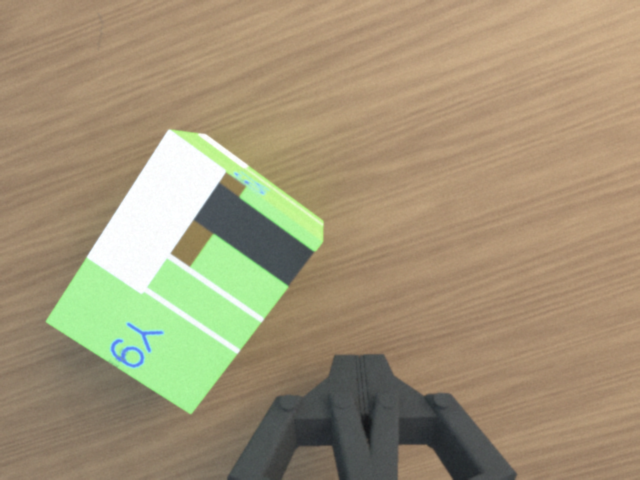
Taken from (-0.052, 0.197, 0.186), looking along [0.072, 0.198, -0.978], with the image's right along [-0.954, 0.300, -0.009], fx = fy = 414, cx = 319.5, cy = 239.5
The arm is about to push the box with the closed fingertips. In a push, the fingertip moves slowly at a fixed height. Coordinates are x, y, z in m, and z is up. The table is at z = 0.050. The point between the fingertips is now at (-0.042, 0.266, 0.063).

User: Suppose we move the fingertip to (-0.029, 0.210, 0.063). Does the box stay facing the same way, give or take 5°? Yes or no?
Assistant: No

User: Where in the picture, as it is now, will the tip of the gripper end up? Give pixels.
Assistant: (264, 218)

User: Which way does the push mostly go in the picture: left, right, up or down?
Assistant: up
